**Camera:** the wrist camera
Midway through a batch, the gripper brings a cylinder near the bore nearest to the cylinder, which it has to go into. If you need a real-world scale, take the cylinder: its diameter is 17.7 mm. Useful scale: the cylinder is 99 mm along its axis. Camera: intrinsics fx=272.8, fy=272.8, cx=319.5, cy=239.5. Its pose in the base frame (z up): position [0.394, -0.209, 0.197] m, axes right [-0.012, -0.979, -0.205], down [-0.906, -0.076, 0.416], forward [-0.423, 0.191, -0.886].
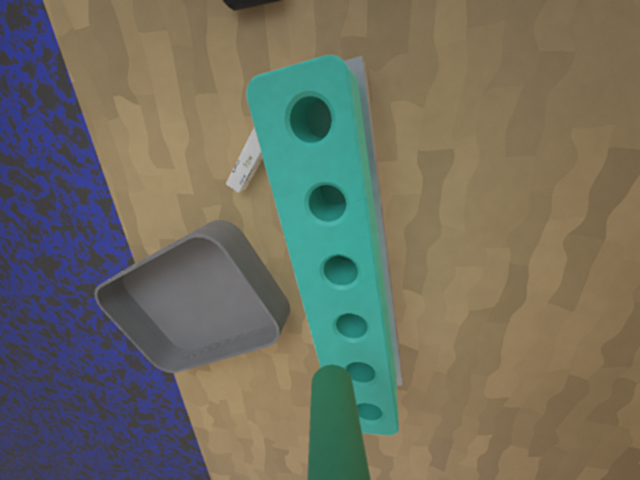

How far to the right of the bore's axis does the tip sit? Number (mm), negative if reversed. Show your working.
Tip at x=331, y=382, bore at x=351, y=328
Gap along the axis ≈ 38.7 mm
Pushed straight in, it lands at x=343, y=321
Its miss has a component of 8.9 px to the left
Scale that way ≈ 1.81 px/mm
Offset = 8.9 / 1.81 = 4.9 mm
So: -4.9

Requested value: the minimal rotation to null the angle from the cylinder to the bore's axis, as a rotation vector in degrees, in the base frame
[-12, -17, 0]

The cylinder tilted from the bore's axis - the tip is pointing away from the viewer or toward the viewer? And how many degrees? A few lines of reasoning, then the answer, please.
If it were straight, the cylinder would be seen about 53° from end-on
It's seen about 35° from end-on
Its tail end leans 53 - 35 = 18° toward the viewer, so its tip points away from the viewer
So: away, 18°

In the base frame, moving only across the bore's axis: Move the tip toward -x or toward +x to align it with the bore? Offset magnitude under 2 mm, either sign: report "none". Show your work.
Move to the right ≈ 4.9 mm, along [-0.10, -1.00, 0.00]
Move away from the viewer ≈ 3.9 mm, along [-1.00, 0.10, 0.00]
x: 4.9 × -0.1 + 3.9 × -1.0 = -4.4 mm
So: -x

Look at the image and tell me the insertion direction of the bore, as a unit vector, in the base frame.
[0.00, 0.00, -1.00]

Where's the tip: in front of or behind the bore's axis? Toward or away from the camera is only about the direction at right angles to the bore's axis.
in front

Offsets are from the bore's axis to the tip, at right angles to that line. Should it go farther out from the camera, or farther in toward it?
Farther out from the camera, 3.9 mm.

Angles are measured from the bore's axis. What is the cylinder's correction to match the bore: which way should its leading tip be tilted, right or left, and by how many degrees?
Right, 10 degrees
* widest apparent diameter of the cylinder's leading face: 35 px
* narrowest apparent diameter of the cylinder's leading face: 32 px
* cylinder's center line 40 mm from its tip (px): x=338, y=472
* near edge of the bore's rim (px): x=353, y=315
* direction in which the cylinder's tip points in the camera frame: [0.00, -0.13, 0.99]
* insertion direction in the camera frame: [0.20, -0.42, 0.89]
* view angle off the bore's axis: 43°
